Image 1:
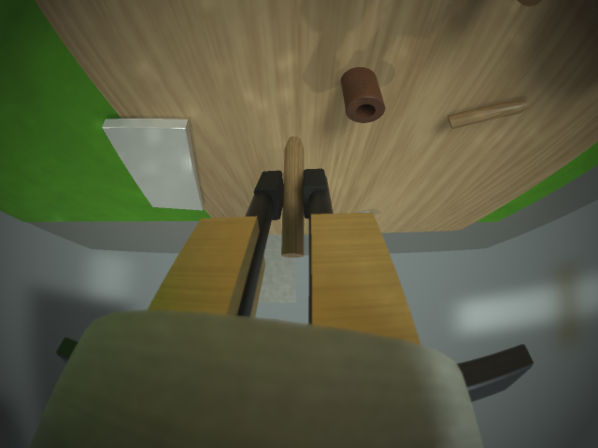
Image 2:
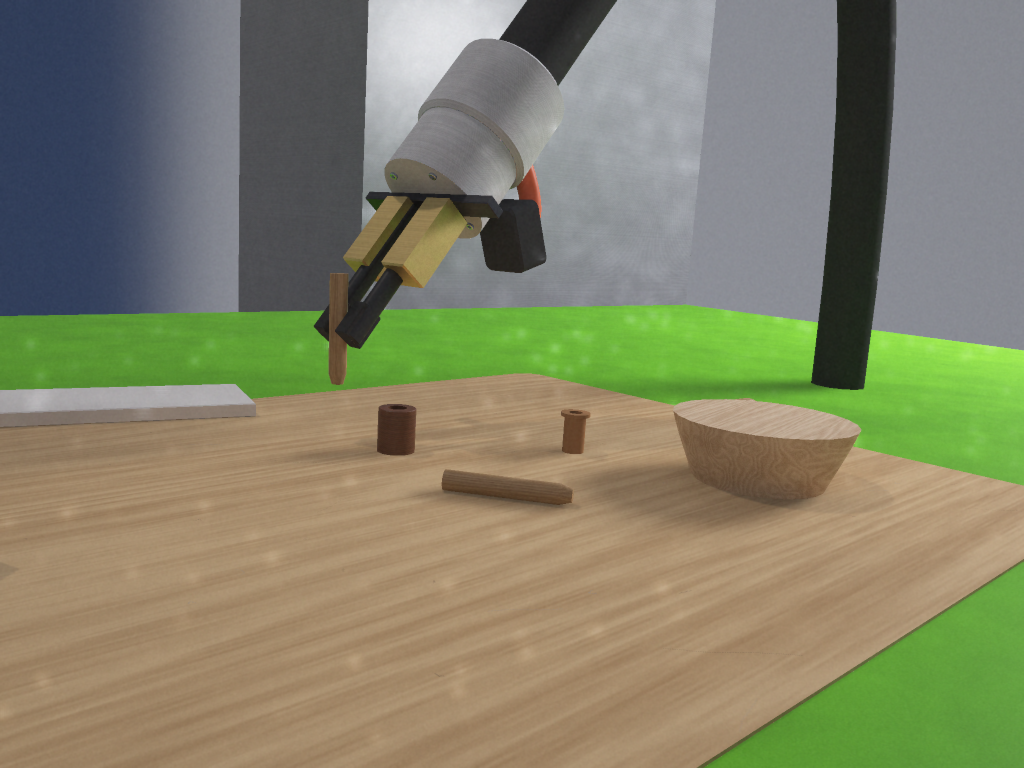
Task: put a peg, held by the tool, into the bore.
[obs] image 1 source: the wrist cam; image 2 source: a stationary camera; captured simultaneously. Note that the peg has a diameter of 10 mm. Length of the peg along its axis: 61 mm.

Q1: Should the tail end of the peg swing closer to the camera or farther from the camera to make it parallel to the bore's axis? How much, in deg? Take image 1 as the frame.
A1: 0 degrees
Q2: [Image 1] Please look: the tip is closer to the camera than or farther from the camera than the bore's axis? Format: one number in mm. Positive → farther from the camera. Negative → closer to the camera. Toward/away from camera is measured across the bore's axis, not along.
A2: 9
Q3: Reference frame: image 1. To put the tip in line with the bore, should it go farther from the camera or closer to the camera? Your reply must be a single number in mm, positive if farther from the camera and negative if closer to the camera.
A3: -9
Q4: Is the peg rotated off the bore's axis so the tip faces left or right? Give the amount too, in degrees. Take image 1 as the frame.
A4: Right, 1 degree
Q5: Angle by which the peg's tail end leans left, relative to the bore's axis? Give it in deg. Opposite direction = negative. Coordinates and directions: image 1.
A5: 1
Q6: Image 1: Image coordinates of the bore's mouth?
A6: (365, 110)
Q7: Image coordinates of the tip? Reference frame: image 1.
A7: (294, 139)
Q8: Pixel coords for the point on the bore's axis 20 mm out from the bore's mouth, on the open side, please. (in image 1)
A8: (372, 142)
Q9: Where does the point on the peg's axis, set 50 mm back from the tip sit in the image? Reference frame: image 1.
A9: (293, 231)
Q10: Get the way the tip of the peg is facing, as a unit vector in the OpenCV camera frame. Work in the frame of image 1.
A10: [0.01, -0.95, 0.30]
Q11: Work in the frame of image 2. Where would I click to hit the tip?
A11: (337, 383)
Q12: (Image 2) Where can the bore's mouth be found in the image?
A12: (397, 407)
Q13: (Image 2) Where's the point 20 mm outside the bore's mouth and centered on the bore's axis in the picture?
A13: (398, 371)
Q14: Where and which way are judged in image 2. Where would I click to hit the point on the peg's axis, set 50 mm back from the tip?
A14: (338, 293)
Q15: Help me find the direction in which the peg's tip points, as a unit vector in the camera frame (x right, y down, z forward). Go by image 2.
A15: [-0.05, 0.98, 0.17]
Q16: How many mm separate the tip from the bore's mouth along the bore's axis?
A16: 8 mm
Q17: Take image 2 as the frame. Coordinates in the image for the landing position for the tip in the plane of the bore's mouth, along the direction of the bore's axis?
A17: (336, 397)
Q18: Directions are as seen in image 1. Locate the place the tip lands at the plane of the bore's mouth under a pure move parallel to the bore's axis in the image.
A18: (294, 128)
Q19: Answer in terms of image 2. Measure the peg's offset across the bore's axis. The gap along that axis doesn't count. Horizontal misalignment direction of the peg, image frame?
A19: left
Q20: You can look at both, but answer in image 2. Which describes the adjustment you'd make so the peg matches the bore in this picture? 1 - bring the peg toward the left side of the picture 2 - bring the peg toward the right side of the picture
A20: 2
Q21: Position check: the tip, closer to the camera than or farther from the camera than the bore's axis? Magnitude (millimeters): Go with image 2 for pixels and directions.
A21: Farther, 21 mm
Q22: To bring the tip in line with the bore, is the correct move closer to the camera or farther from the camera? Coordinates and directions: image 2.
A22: Closer
